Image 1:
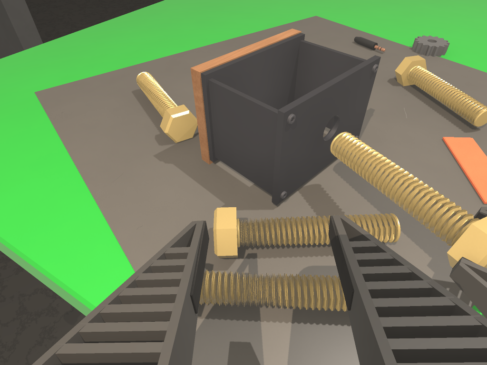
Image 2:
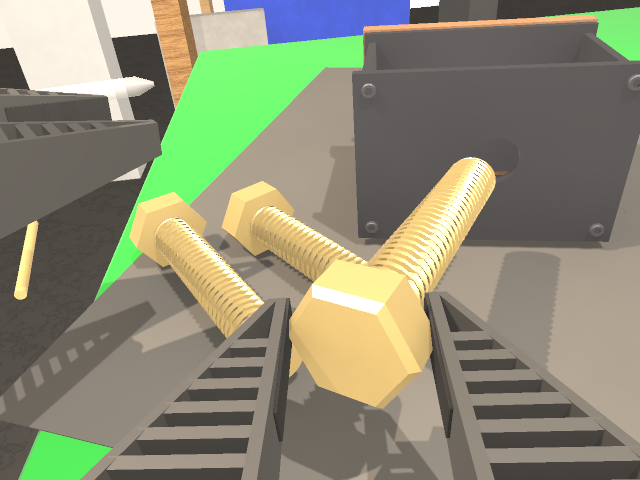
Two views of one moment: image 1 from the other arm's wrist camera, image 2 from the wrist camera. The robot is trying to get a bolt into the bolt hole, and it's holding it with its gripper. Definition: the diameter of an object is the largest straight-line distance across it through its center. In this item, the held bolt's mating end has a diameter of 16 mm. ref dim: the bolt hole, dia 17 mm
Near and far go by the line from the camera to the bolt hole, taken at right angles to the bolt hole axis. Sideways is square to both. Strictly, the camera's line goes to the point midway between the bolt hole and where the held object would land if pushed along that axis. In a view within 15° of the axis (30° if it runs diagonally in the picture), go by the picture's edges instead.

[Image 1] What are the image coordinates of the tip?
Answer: [340, 143]
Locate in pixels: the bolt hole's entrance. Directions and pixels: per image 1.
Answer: [331, 128]
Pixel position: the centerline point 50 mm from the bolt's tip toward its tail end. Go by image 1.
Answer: [406, 190]
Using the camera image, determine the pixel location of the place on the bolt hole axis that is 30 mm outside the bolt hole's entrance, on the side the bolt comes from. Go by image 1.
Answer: [375, 148]
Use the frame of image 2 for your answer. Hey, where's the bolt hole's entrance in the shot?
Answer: [494, 161]
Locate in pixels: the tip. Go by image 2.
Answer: [472, 179]
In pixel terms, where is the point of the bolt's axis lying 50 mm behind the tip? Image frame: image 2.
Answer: [424, 244]
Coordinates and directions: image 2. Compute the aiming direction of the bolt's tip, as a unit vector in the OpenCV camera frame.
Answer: [0.48, -0.43, 0.77]
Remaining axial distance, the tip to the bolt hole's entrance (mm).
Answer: 12.6 mm
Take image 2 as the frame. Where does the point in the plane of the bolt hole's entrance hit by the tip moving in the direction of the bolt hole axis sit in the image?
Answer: [468, 162]
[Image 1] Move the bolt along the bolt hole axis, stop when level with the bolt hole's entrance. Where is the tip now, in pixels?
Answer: [322, 134]
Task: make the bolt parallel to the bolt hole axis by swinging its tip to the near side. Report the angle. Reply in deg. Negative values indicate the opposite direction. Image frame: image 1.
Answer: 20
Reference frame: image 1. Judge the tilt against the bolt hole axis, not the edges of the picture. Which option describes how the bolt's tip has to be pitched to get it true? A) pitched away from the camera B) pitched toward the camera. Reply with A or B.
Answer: B
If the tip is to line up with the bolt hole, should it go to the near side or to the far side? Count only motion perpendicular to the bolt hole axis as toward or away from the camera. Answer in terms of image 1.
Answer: Far side
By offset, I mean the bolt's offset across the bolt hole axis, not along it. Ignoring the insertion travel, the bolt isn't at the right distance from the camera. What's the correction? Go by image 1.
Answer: Move it farther from the camera.
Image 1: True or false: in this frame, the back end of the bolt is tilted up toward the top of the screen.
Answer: False
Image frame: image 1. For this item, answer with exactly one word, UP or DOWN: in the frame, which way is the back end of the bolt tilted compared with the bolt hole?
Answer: DOWN
